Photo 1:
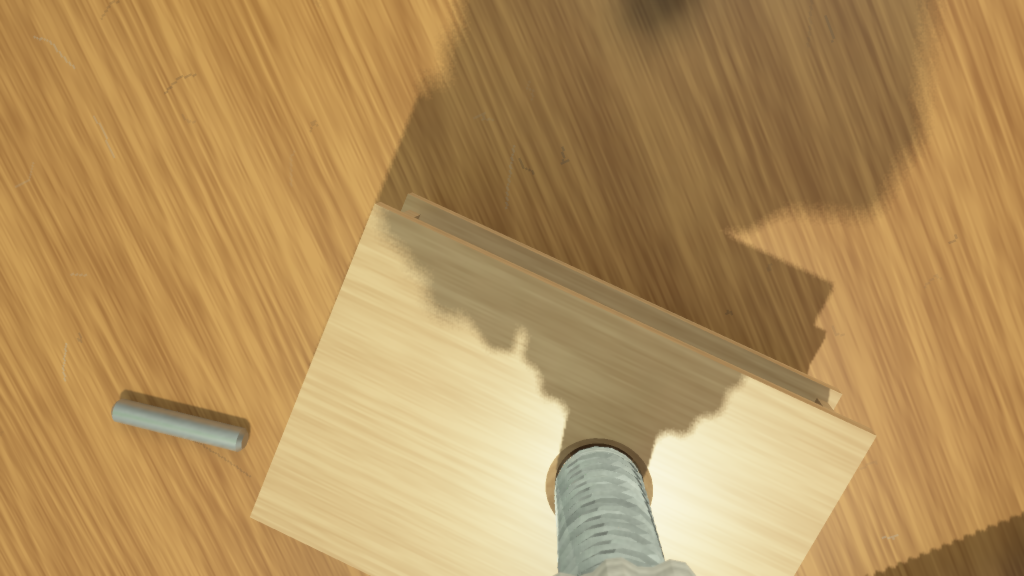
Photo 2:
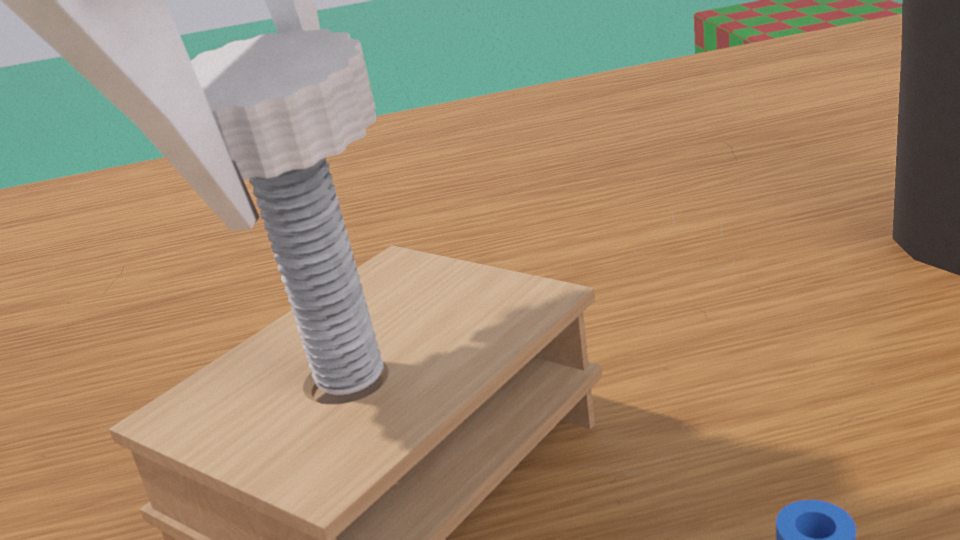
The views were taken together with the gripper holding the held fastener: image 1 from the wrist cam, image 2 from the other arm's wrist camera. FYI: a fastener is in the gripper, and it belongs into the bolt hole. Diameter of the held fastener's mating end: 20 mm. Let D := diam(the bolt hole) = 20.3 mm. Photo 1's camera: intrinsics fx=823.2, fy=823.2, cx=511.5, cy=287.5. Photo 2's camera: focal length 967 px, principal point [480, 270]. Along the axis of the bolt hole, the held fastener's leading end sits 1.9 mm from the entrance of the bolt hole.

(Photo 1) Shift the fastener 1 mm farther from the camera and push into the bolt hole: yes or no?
No. Tilt the fastener's back end 6° left, pivoting on its tip. Then make that move, and slide it straight in.
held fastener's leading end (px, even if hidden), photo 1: [598, 486]
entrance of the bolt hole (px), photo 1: [598, 489]
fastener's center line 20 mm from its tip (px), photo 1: [605, 529]
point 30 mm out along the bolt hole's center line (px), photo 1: [594, 555]
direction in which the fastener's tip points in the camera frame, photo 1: [0.03, -0.19, 0.98]
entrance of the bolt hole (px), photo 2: [345, 379]
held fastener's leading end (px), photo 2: [349, 373]
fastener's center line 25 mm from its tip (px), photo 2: [327, 300]
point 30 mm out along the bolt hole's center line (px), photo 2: [323, 285]
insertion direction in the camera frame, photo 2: [0.14, 0.88, 0.45]
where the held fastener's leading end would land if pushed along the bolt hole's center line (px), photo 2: [350, 379]
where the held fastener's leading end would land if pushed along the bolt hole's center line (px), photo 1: [598, 483]
